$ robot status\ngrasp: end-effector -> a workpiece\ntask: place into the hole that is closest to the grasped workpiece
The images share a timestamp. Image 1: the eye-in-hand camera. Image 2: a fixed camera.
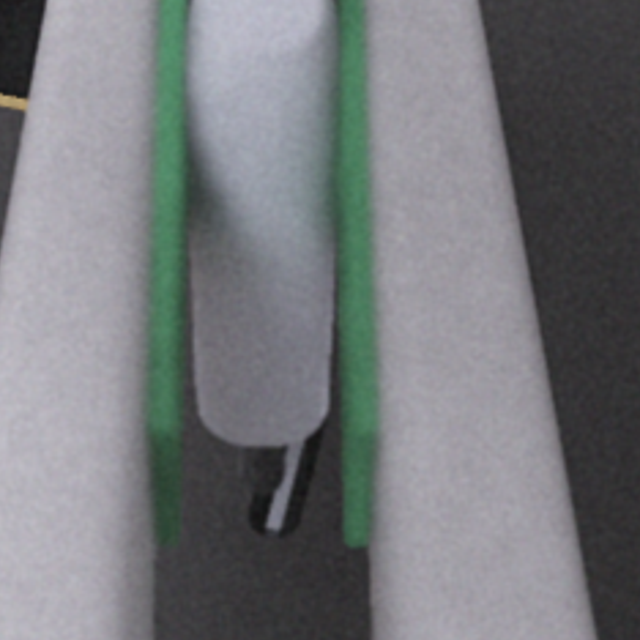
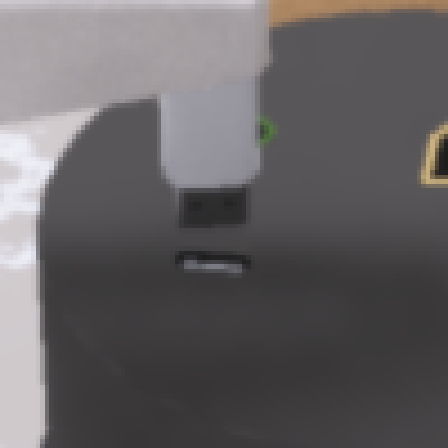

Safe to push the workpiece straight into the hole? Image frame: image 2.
Not yet. Turn the workpiece 14 deg clockwise, as seen from its rear end. Move the workpiece 1.4 mm closer to the camera. Then slide it straight in.
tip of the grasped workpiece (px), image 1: x=262, y=430
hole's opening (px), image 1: x=287, y=470
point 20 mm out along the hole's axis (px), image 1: x=290, y=275
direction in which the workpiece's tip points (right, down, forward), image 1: [0.00, 0.66, 0.75]
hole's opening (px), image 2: x=212, y=260
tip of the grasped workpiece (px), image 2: x=212, y=222
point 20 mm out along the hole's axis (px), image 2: x=208, y=111
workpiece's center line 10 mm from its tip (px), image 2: x=210, y=147
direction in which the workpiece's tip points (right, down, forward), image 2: [0.02, 0.88, 0.48]
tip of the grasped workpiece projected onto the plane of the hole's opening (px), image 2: x=213, y=252
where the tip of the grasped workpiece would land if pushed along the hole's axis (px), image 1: x=262, y=467
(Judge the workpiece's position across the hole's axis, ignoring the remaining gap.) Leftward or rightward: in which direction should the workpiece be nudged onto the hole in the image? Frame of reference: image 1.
Rightward
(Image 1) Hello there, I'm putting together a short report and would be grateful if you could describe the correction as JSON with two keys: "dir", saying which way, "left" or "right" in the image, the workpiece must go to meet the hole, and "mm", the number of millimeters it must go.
{"dir": "right", "mm": 1.4}
